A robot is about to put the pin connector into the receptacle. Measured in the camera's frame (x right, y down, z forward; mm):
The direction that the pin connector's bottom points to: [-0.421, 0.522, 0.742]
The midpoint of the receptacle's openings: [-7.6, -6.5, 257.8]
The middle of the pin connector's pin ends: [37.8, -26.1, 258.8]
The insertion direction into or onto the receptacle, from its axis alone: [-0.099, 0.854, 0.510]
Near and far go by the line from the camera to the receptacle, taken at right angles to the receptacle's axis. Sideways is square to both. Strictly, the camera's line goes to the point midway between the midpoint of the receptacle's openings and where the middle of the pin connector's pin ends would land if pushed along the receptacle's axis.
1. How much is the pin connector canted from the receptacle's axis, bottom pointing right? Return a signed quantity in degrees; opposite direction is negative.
-22
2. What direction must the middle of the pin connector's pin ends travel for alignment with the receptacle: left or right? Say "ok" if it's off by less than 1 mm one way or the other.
Left
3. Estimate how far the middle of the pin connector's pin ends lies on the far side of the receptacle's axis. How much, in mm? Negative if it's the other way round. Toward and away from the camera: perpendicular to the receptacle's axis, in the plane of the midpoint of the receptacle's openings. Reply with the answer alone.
+16
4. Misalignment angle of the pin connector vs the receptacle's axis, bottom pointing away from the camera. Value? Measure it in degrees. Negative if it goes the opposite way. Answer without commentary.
+21
